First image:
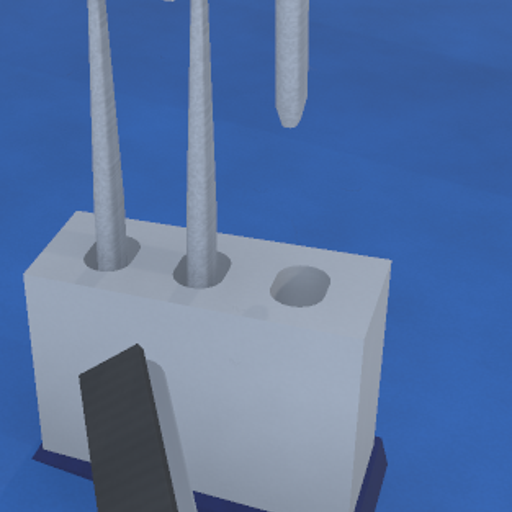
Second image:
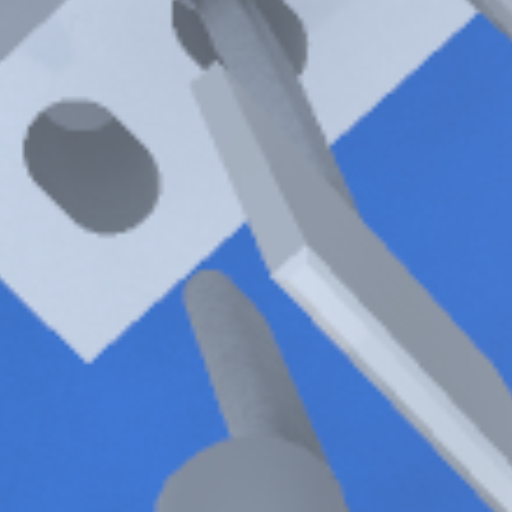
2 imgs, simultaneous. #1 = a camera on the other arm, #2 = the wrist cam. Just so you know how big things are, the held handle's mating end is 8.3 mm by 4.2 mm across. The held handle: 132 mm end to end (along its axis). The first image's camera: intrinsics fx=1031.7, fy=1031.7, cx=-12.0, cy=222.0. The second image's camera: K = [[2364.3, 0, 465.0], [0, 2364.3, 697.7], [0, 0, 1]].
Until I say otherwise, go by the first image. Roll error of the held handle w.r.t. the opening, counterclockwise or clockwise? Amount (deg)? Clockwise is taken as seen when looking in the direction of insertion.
clockwise, 1°
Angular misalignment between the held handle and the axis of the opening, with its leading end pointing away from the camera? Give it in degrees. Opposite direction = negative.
1
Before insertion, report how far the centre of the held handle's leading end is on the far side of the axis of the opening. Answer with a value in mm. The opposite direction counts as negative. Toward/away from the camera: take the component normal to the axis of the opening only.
8.2
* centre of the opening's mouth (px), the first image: x=300, y=285
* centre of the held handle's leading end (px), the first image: x=291, y=121
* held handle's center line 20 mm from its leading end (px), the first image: x=292, y=12
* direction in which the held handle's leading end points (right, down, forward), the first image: [0.15, 0.85, 0.51]
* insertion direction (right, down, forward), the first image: [0.11, 0.86, 0.50]
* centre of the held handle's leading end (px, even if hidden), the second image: x=220, y=298
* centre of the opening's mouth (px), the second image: x=92, y=167
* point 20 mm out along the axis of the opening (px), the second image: x=110, y=236
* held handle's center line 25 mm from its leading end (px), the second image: x=260, y=400
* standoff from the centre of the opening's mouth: 29.0 mm
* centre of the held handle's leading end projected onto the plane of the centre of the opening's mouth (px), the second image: x=182, y=193
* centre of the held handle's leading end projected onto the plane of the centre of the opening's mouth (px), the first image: x=286, y=260
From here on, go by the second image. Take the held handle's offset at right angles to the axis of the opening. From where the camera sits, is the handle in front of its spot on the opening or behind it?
behind
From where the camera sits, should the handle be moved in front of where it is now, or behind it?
in front
